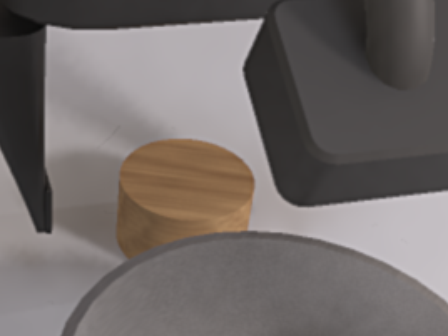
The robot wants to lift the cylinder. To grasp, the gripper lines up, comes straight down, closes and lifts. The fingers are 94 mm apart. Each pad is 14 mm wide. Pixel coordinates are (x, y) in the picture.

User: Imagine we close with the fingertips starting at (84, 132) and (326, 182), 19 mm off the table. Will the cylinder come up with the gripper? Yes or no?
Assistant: No
